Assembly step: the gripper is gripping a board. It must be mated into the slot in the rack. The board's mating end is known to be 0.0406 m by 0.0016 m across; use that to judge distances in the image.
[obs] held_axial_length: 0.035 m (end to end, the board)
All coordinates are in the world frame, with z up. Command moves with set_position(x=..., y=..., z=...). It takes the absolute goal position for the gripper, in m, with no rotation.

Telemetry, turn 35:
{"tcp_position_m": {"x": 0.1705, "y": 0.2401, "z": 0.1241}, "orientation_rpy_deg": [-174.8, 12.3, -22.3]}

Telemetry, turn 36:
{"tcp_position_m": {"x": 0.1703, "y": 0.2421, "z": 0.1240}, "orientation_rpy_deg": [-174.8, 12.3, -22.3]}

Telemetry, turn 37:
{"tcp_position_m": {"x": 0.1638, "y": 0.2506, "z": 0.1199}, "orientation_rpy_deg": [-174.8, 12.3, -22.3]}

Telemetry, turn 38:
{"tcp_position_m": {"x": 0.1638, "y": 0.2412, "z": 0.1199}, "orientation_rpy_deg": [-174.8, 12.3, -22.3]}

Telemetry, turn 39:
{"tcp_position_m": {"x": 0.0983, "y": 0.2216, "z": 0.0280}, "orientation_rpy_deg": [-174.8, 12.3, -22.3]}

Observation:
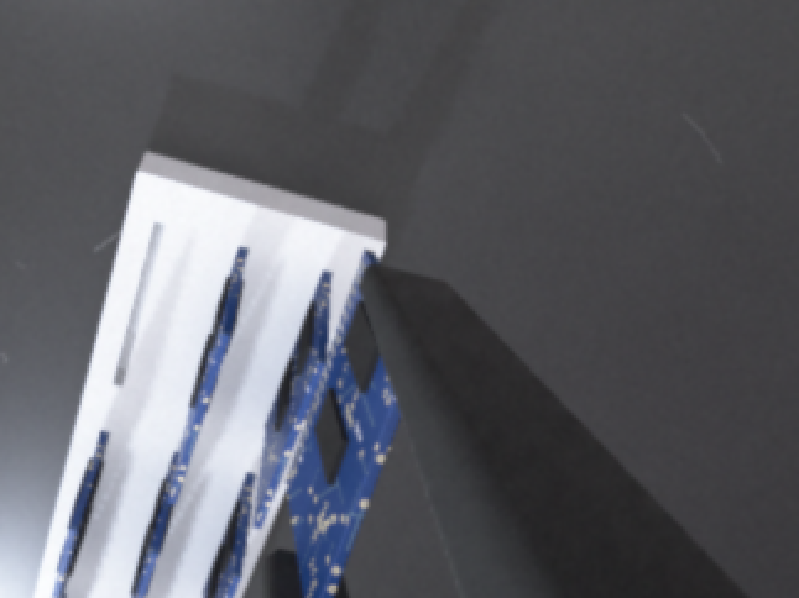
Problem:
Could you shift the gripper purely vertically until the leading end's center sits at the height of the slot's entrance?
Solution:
set_position(x=0.0983, y=0.2216, z=-0.0125)
